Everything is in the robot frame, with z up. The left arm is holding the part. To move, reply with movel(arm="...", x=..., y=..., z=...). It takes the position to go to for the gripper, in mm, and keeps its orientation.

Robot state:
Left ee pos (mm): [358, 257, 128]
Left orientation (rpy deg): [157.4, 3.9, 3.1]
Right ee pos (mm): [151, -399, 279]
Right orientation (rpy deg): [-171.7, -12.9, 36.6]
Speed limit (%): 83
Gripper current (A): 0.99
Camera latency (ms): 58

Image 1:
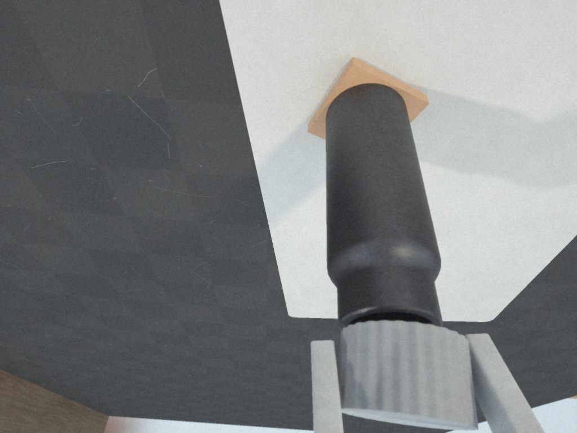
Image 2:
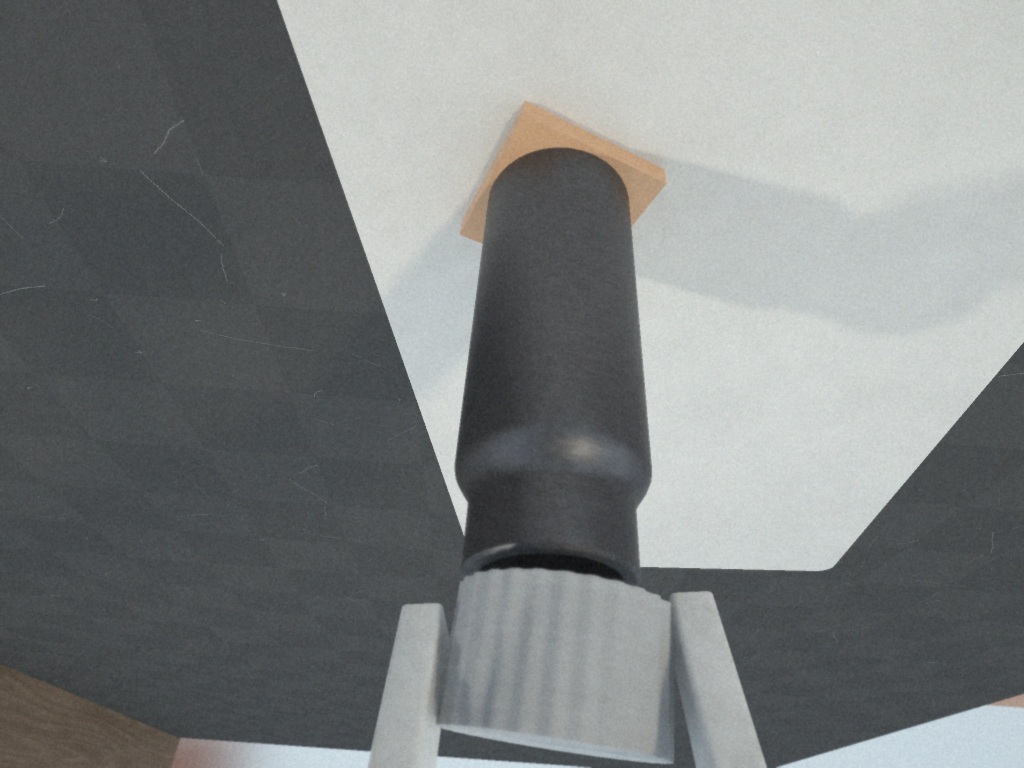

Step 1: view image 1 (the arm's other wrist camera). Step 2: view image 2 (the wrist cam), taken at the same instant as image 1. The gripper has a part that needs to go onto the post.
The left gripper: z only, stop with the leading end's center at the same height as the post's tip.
movel(arm="left", x=358, y=257, z=123)
